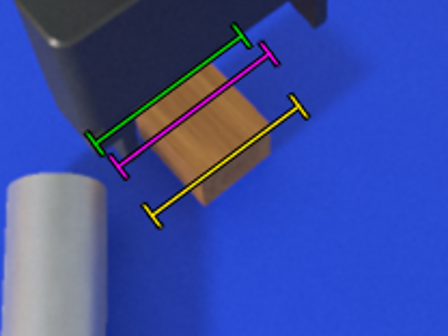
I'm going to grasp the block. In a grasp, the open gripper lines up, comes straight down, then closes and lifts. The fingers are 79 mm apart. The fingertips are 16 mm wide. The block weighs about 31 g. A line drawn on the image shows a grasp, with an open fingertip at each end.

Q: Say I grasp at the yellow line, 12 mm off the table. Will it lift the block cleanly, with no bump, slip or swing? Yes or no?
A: Yes
